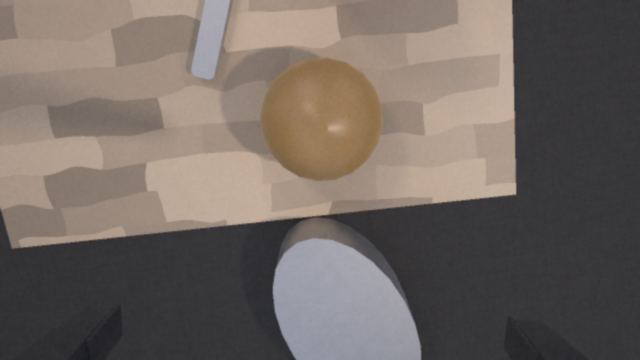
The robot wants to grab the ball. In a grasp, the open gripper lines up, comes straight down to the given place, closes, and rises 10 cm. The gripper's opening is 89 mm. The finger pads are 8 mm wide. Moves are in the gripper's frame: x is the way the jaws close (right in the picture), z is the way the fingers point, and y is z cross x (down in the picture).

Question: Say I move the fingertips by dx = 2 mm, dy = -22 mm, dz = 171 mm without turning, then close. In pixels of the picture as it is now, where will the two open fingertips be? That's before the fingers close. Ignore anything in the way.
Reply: (243, 128) and (402, 133)

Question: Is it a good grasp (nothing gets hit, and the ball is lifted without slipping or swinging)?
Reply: Yes.
